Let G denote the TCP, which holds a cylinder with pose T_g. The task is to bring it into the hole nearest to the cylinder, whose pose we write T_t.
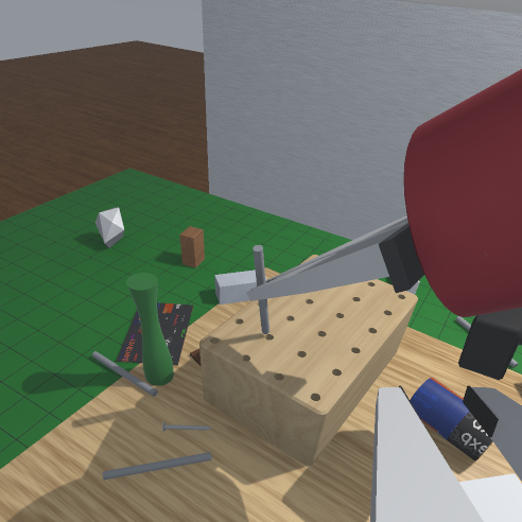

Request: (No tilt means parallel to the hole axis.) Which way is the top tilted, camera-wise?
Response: Toward the camera.

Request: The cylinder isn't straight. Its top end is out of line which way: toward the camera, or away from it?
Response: toward

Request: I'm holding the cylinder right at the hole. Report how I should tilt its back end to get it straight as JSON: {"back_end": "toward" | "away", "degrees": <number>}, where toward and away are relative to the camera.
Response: {"back_end": "away", "degrees": 10}

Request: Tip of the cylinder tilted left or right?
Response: Right

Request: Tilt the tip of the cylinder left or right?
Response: Left

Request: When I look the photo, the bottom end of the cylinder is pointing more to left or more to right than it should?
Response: right

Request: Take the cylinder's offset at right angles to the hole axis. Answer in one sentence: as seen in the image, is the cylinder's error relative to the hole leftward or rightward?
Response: Its error is leftward.
